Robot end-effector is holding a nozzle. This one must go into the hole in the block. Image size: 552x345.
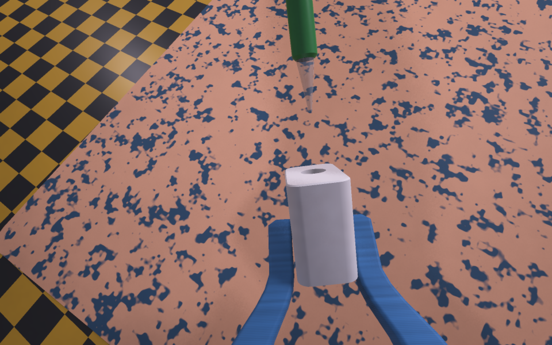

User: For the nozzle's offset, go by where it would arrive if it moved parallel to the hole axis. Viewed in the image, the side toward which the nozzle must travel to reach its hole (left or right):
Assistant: Left
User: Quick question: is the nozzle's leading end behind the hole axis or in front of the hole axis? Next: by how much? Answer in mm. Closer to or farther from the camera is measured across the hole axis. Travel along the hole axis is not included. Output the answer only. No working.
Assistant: Behind, 0.9 mm
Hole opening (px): x=313, y=171
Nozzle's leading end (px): x=310, y=111
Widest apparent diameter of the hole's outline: 25 px
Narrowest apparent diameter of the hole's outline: 5 px
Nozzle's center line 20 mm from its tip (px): x=303, y=47
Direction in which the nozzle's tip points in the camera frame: [0.13, 0.98, 0.17]
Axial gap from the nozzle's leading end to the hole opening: 20.0 mm
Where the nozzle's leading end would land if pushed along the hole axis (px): x=316, y=170
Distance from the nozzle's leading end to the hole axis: 1.4 mm
